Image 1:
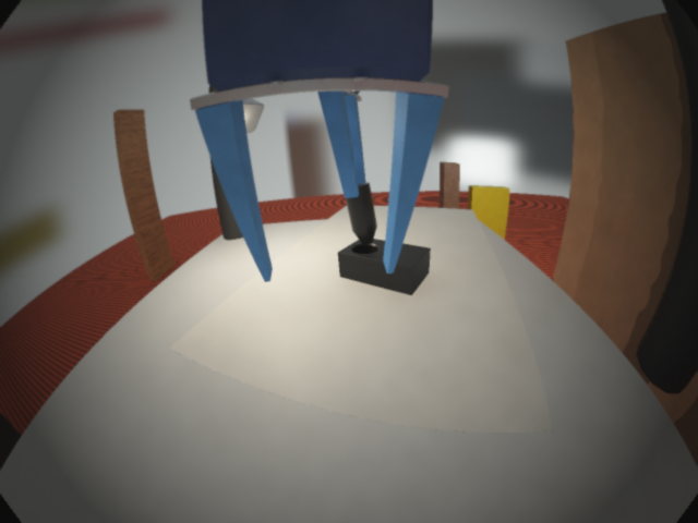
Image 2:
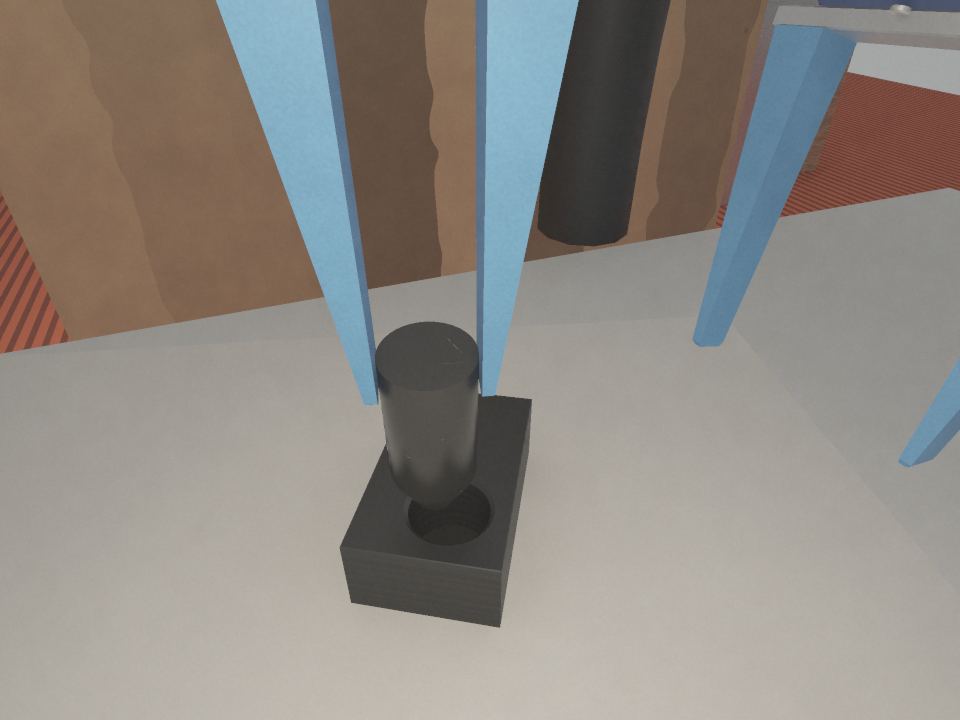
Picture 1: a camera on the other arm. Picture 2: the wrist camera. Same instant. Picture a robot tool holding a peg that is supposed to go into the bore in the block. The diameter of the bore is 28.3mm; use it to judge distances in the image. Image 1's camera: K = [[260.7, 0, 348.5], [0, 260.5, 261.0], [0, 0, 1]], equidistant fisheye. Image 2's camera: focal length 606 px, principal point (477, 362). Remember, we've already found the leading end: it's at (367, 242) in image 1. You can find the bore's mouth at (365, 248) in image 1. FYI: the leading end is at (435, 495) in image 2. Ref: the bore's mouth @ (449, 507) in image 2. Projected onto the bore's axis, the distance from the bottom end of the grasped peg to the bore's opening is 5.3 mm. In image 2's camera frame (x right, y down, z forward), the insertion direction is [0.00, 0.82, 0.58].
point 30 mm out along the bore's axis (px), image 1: (363, 221)
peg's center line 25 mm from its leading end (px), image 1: (363, 220)
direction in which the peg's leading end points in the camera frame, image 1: [0.19, 0.90, 0.38]
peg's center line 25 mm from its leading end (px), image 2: (432, 447)
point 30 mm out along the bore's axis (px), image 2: (446, 442)
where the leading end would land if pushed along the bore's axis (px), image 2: (436, 505)
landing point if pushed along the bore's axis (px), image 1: (367, 246)

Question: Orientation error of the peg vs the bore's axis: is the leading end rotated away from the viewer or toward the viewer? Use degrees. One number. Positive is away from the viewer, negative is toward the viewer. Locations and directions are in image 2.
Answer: 7

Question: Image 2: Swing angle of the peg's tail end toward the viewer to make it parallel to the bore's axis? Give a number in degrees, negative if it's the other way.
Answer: -7

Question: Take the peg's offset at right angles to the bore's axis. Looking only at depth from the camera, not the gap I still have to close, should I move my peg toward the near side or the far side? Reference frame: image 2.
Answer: Toward the near side.

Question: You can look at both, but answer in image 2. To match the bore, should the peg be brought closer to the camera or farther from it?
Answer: Closer
